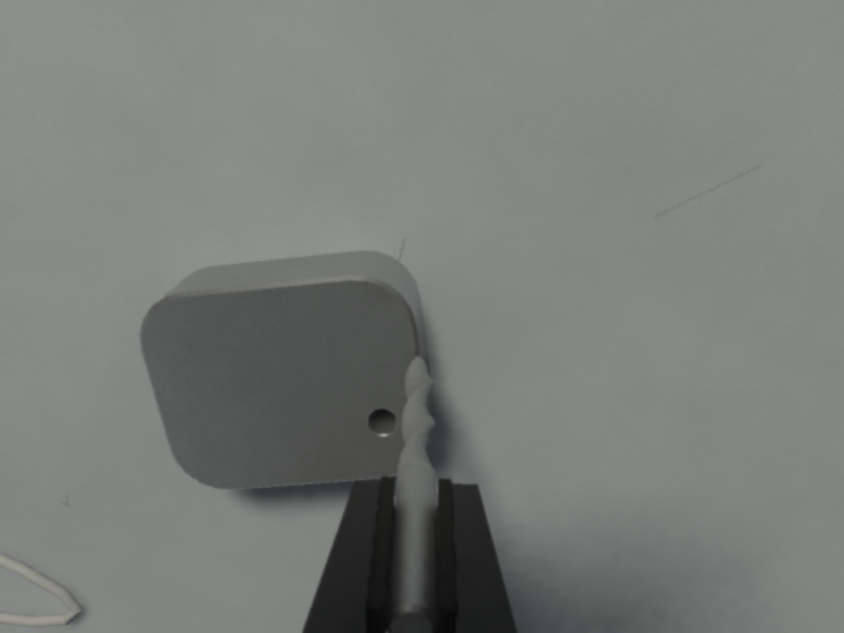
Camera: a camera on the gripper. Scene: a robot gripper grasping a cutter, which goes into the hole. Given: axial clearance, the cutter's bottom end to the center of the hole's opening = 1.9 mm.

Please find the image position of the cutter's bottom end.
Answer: [420, 369]
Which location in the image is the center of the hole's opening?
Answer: [382, 422]
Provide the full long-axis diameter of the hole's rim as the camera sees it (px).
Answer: 29
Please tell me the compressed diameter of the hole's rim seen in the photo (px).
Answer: 26
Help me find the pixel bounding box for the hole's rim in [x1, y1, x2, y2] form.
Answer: [367, 409, 397, 435]
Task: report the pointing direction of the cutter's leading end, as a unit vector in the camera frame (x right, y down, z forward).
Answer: [0.01, -0.38, 0.93]
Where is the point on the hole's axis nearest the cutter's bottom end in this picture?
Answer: [381, 426]
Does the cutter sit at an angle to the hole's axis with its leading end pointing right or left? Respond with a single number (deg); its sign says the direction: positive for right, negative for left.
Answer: -1.4
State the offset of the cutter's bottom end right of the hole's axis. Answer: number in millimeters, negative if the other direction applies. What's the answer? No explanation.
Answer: +6.3
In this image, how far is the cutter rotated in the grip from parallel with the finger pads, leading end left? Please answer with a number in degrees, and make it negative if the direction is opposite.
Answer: 0.0
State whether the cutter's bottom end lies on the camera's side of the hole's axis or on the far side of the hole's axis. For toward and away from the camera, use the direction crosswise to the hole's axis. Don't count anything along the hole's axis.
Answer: Camera's side
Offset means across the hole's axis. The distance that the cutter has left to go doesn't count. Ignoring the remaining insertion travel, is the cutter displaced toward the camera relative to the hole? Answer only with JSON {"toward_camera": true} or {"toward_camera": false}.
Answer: {"toward_camera": true}
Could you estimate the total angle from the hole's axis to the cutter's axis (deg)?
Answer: 1.4
